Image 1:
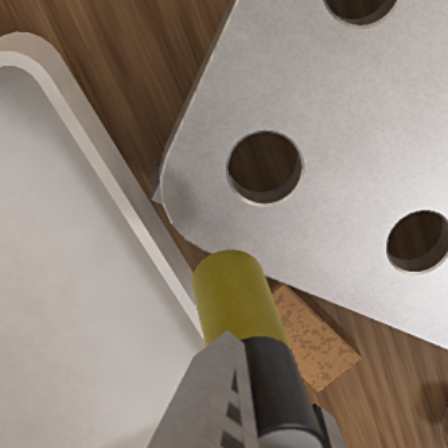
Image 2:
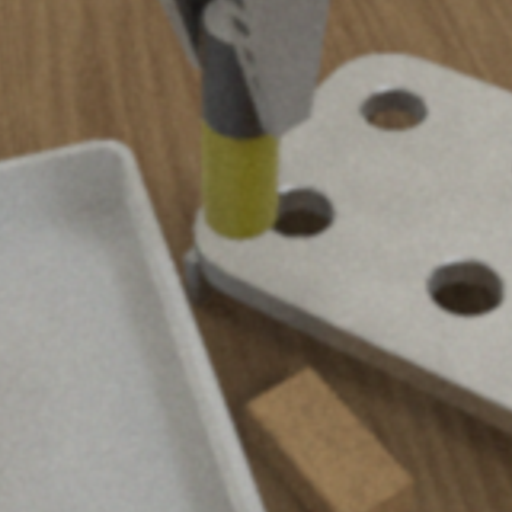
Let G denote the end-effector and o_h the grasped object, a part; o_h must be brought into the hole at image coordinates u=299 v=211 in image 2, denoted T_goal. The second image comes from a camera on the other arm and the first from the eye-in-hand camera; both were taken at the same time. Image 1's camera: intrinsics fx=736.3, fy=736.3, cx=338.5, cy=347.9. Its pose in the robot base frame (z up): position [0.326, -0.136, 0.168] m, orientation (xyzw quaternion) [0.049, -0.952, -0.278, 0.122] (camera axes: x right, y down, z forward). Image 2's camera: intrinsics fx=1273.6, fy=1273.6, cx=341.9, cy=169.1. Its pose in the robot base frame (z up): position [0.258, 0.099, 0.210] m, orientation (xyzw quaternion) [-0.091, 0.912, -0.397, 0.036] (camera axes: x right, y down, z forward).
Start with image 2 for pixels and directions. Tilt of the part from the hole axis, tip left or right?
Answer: Left
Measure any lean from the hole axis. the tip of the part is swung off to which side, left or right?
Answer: left
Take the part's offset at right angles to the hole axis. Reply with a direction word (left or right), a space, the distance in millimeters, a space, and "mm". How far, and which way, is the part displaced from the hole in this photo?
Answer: left 11.9 mm
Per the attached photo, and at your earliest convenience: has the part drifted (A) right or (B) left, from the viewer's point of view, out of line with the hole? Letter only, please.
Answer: B
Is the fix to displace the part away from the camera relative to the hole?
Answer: Yes
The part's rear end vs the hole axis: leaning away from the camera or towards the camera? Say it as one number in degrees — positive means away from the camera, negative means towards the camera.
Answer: -6
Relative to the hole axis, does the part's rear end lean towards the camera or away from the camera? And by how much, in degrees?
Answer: Towards, 6 degrees
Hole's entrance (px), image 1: (265, 169)
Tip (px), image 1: (228, 280)
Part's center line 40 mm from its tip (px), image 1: (267, 416)
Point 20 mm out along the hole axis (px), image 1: (279, 207)
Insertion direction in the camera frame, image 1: [-0.20, -0.54, 0.82]
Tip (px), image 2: (240, 213)
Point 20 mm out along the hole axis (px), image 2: (297, 140)
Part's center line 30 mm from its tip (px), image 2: (241, 103)
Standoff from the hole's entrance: 15.4 mm
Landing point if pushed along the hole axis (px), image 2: (243, 267)
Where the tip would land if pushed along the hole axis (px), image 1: (222, 246)
